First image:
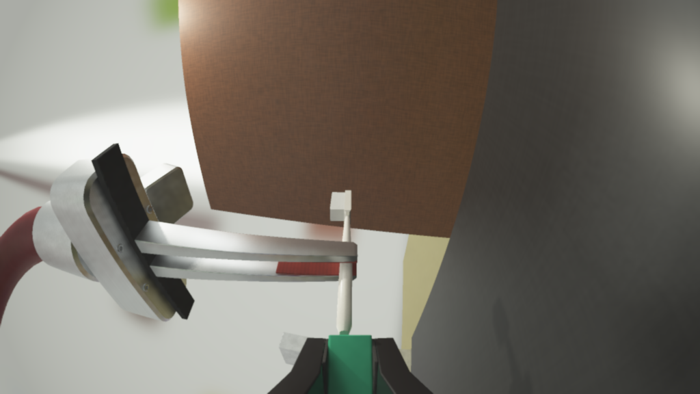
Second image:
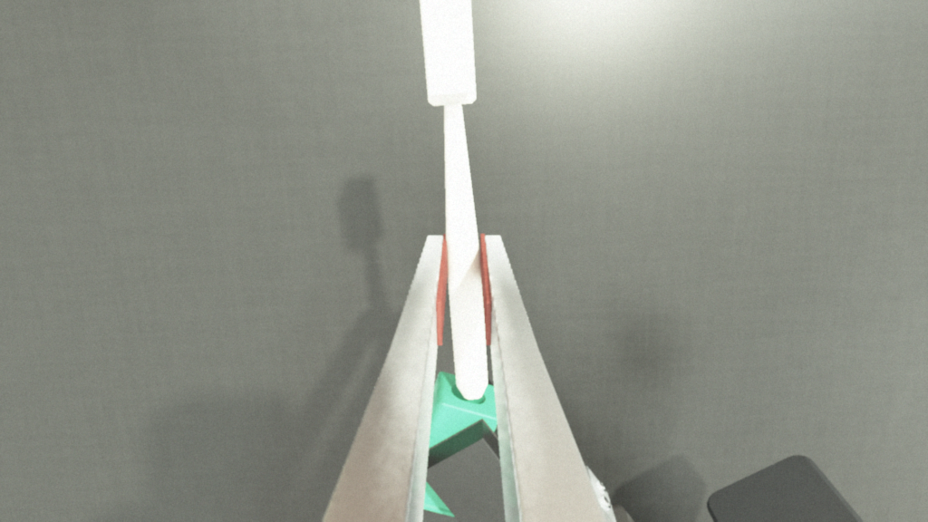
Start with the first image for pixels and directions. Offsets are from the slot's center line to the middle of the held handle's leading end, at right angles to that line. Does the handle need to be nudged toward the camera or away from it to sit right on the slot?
Away from it

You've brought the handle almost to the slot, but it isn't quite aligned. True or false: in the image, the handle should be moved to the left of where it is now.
False

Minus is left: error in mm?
-2.5 mm

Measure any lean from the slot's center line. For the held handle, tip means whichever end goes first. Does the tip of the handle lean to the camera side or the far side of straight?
It leans to the camera side, by 21.8°.

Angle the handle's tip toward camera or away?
away
